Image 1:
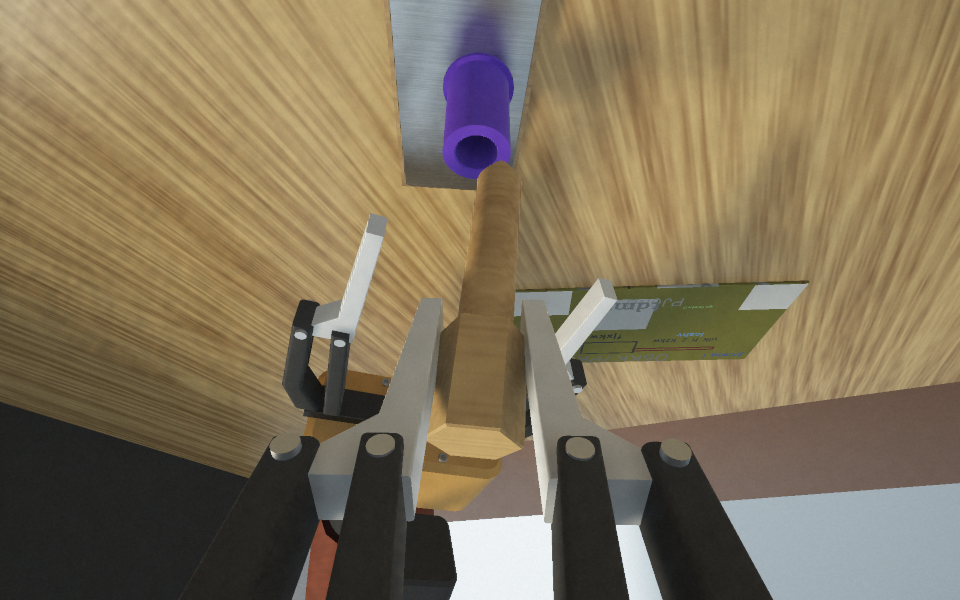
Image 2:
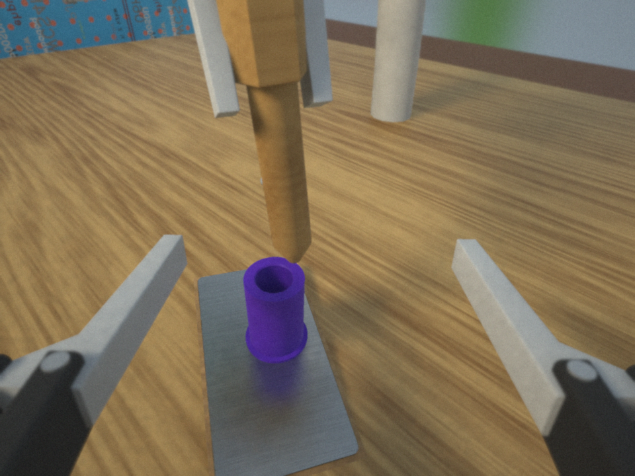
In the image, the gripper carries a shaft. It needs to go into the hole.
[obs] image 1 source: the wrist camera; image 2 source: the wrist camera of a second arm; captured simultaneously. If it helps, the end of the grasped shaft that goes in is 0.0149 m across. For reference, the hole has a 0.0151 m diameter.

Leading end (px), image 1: (501, 166)
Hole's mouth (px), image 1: (476, 153)
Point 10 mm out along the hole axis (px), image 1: (476, 173)
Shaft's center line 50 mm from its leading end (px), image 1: (489, 277)
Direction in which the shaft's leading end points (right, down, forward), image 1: [0.09, -0.80, 0.59]
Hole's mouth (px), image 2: (274, 277)
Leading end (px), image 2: (294, 259)
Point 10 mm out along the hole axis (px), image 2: (273, 259)
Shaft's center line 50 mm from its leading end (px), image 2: (279, 139)
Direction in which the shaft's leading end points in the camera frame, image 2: [0.06, 0.79, 0.61]
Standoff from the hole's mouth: 7 mm
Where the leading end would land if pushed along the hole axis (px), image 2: (294, 271)
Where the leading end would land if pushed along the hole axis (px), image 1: (500, 152)
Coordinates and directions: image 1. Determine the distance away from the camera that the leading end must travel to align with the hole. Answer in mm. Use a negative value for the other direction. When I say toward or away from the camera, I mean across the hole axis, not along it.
1
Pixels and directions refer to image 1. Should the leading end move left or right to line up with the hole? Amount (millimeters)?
Left, 9 mm
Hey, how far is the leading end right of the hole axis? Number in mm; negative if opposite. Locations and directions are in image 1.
9
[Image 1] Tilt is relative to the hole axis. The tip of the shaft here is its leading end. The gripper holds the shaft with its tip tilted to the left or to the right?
The tip is tilted to the right.
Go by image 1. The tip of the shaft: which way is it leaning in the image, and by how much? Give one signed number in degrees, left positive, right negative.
-4°
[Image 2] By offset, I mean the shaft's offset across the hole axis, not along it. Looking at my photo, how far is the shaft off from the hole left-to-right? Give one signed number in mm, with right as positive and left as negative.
+8 mm
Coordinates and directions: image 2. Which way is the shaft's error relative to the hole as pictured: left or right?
Right
